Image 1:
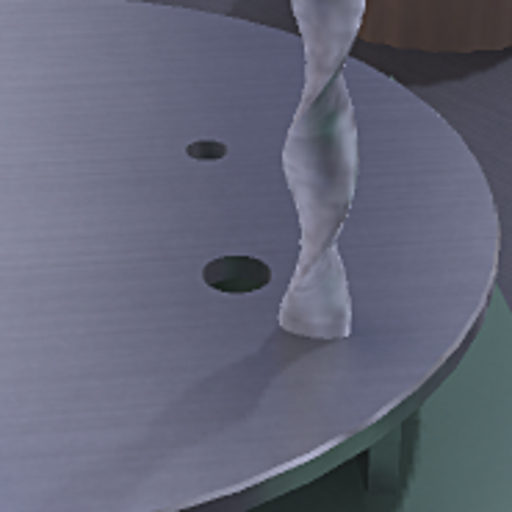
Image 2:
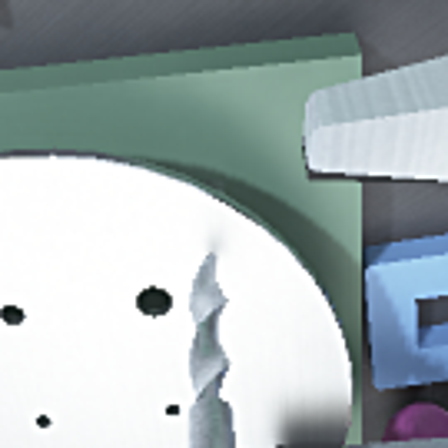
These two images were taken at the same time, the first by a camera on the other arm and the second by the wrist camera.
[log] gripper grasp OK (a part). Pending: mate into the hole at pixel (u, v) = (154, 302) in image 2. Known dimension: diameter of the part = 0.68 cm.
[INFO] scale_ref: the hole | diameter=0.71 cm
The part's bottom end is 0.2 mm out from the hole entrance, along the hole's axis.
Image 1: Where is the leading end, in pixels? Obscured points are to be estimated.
(314, 328)
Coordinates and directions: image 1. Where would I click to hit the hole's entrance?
(236, 273)
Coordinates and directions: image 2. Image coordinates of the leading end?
(208, 269)
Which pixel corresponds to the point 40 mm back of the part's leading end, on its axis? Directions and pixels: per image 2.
(210, 416)
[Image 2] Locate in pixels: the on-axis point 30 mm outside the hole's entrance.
(148, 408)
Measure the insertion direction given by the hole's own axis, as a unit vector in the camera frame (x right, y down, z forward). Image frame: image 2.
[-0.01, -0.66, 0.75]
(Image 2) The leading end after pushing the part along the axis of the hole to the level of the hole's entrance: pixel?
(208, 268)
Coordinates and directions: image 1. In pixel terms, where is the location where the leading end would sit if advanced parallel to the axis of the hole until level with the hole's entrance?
(314, 329)
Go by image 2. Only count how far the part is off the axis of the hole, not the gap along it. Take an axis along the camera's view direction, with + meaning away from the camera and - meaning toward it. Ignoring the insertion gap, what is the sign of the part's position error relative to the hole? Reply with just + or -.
-
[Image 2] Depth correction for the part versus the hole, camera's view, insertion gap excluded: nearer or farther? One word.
farther
